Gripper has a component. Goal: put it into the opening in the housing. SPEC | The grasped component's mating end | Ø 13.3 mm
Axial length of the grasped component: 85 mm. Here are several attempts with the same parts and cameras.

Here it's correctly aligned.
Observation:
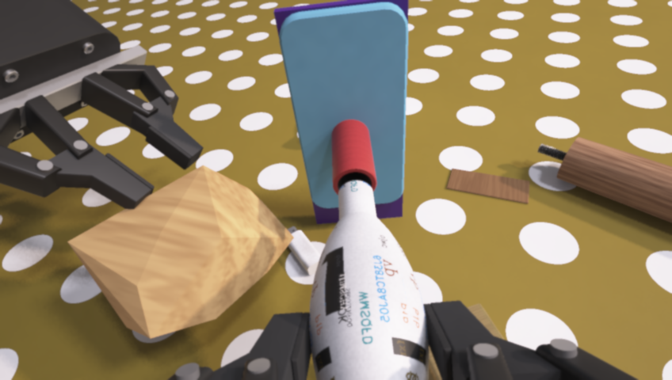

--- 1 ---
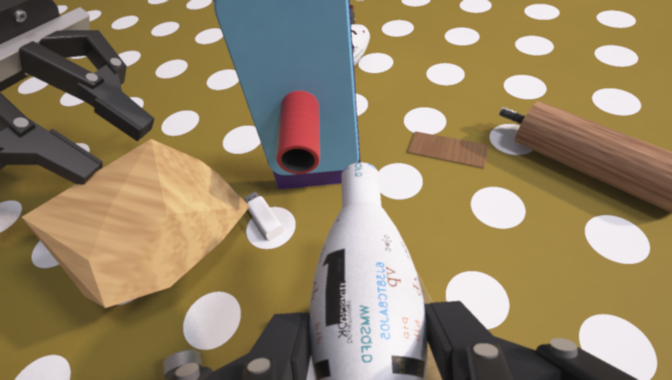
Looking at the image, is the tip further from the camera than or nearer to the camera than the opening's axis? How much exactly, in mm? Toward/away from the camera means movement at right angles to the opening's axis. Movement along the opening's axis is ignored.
nearer, 8 mm
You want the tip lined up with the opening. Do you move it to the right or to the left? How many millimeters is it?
left, 23 mm
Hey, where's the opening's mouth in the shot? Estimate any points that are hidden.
[298, 160]
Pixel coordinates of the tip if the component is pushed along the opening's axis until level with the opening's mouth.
[356, 145]

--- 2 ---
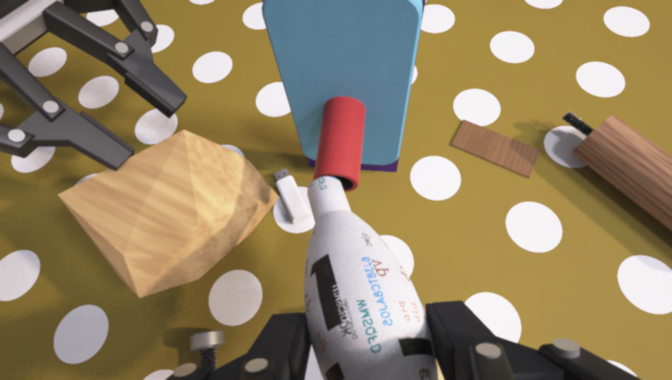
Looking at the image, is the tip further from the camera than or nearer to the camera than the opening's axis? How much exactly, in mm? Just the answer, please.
nearer, 1 mm
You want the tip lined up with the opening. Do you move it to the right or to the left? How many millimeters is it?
right, 4 mm
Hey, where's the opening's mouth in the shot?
[335, 183]
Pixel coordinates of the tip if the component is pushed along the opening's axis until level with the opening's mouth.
[324, 181]

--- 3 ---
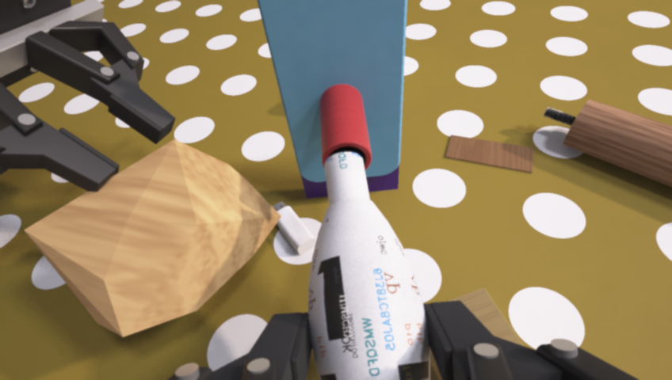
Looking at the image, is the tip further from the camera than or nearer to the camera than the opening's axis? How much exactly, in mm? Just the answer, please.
nearer, 1 mm
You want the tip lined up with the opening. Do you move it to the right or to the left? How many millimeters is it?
right, 1 mm
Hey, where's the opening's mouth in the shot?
[347, 160]
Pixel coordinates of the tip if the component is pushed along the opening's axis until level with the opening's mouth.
[343, 158]

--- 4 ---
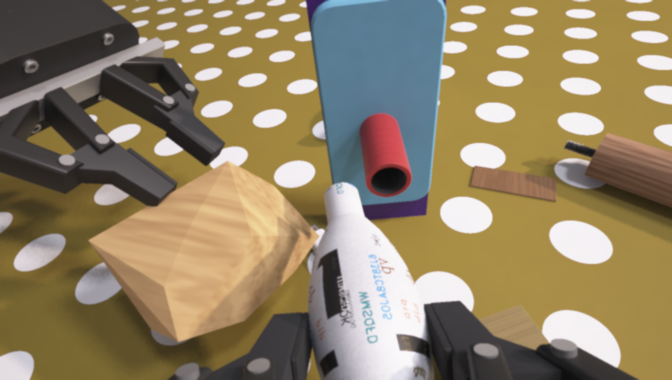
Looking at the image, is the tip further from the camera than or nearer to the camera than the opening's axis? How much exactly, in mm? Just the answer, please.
further, 4 mm
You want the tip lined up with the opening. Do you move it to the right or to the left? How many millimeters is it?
right, 19 mm
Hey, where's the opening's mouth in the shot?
[388, 181]
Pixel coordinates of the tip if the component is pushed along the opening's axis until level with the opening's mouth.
[340, 193]

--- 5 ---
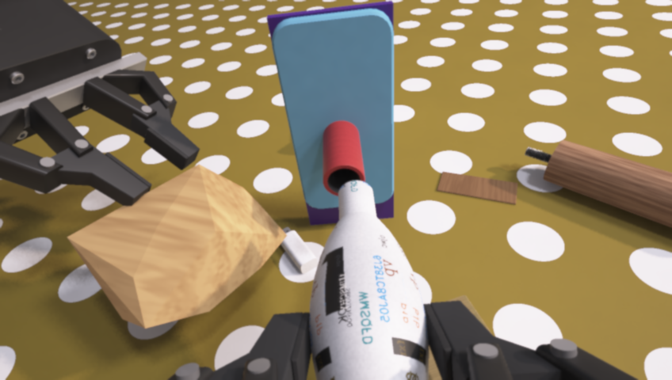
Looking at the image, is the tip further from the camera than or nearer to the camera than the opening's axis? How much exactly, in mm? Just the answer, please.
nearer, 2 mm
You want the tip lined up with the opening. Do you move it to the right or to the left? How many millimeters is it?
left, 4 mm
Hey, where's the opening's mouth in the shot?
[344, 181]
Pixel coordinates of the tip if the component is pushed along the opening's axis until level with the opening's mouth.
[353, 176]

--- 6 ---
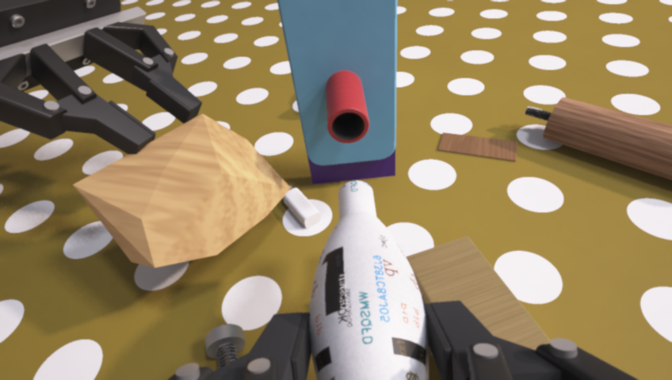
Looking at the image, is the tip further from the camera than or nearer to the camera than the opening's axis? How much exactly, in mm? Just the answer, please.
further, 13 mm
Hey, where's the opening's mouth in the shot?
[348, 126]
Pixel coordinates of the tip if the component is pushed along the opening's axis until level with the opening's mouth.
[350, 151]

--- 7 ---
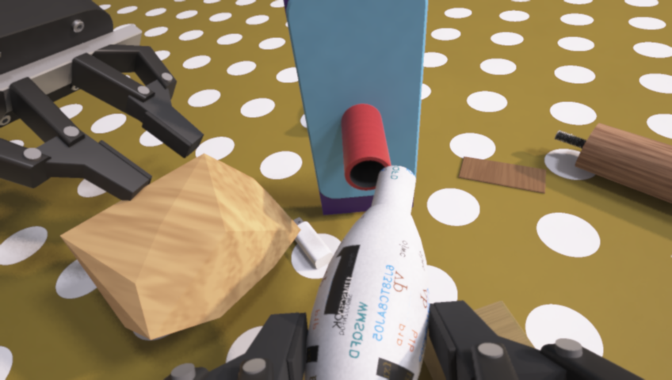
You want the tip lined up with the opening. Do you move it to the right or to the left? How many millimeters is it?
left, 10 mm
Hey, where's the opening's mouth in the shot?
[368, 174]
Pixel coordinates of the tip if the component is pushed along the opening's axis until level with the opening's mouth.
[396, 172]
